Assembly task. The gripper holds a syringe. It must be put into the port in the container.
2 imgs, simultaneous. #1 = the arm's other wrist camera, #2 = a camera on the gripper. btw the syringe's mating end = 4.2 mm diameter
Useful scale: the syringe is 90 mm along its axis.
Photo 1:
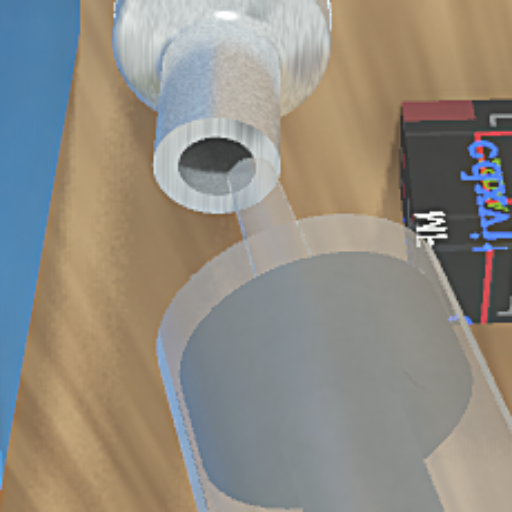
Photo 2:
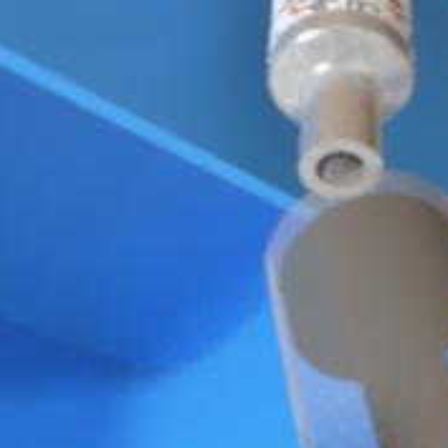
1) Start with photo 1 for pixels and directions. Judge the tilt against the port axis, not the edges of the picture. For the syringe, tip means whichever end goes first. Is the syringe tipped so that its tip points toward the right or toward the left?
Its tip points toward the left.
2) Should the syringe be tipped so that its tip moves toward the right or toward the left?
Its tip should move toward the right.
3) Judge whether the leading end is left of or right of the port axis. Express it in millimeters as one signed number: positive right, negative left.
2
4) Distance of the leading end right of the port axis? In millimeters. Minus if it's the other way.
2
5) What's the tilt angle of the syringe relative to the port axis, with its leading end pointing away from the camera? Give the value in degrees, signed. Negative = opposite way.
-3
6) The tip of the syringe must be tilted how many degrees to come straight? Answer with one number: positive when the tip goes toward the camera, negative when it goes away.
-3°
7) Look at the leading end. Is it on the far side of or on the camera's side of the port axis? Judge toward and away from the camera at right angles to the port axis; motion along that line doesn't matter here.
camera's side
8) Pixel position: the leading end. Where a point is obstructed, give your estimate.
(250, 174)
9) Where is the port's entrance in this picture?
(217, 166)
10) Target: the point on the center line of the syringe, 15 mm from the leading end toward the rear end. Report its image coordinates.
(308, 334)
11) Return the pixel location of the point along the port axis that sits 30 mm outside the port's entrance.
(202, 511)
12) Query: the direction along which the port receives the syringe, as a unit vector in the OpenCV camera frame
[-0.08, -0.62, 0.78]
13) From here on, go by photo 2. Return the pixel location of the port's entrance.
(341, 169)
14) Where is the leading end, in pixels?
(339, 170)
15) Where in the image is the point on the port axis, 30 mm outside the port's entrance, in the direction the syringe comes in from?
(340, 414)
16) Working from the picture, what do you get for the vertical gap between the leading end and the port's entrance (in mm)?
3
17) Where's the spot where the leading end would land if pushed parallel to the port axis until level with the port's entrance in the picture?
(339, 149)
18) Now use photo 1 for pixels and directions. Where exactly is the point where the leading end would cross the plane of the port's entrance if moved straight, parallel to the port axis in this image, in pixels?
(250, 147)
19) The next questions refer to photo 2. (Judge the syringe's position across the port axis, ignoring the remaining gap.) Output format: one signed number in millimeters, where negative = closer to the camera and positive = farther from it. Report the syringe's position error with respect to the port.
-3
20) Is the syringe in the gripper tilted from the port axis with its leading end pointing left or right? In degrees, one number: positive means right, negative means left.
-11
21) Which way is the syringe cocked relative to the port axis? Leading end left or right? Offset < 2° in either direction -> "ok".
left
